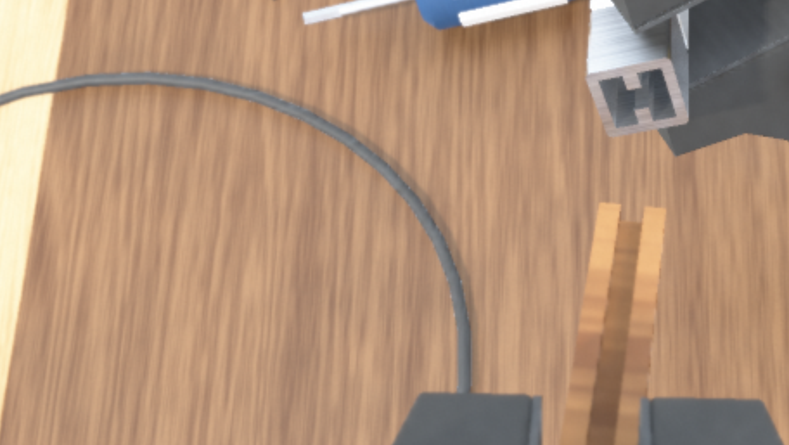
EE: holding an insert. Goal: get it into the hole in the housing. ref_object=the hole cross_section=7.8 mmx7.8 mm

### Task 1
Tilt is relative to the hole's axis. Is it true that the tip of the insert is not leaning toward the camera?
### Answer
Yes
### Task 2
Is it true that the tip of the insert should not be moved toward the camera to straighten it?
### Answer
No
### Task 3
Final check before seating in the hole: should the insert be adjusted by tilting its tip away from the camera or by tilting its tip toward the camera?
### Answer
It should be adjusted by tilting its tip 5.1° toward the camera.
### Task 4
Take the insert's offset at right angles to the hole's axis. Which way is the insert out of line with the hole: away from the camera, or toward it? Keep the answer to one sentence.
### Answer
It is out of line toward the camera.
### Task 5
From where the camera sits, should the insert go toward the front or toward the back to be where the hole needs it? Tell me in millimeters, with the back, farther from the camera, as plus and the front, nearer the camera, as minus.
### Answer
+2.6 mm
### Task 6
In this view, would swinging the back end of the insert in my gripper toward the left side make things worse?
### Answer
Yes
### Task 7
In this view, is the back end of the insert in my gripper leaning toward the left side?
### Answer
Yes
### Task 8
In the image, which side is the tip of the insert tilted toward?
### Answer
Right
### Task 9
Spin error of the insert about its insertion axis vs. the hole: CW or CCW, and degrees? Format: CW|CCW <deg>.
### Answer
CW 17.5
